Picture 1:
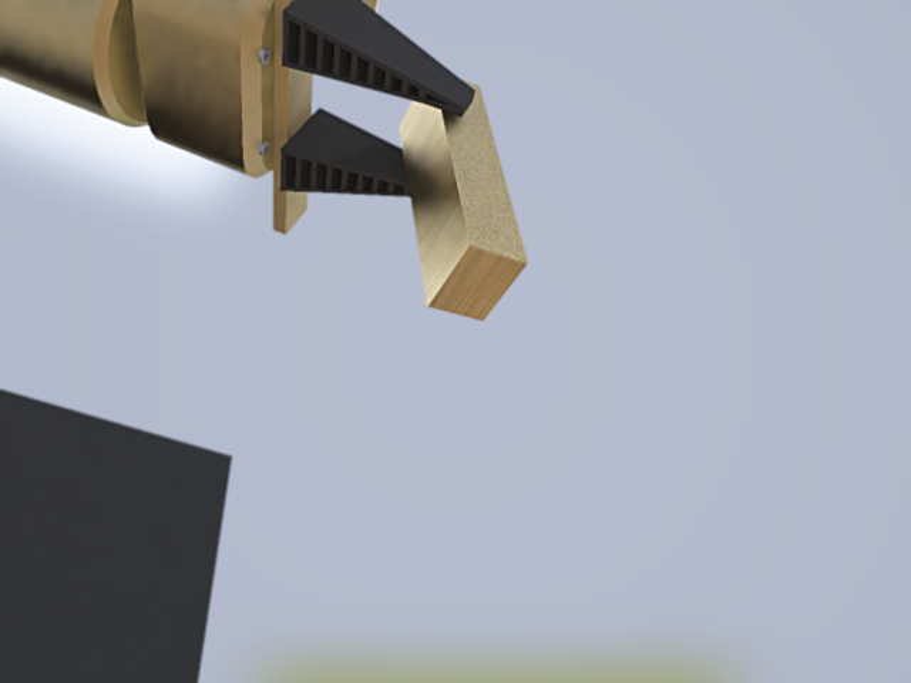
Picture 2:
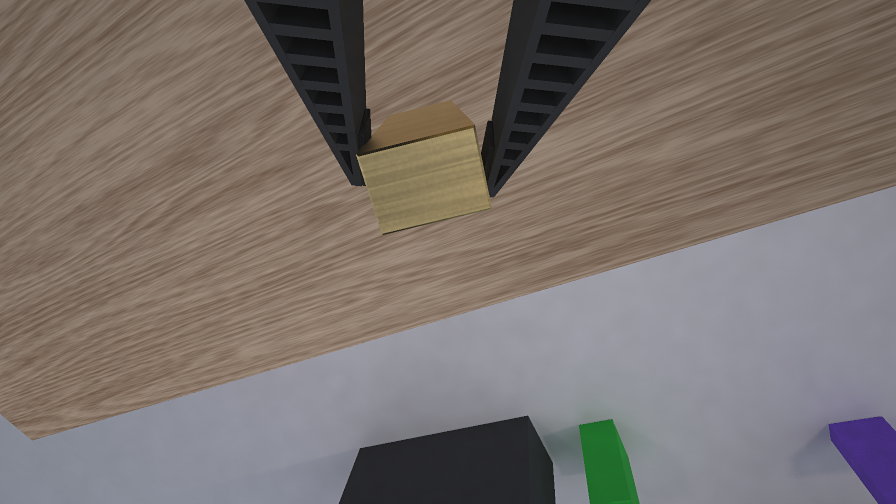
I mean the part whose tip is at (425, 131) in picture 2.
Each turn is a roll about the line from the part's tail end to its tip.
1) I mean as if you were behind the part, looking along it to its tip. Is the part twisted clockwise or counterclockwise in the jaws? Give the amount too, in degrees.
Counterclockwise, 18.9°
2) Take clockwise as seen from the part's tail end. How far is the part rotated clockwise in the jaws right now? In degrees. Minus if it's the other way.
-18.9
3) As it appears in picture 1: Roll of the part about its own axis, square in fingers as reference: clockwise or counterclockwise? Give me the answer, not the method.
Clockwise
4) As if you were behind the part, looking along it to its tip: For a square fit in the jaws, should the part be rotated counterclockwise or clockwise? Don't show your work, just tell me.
Clockwise
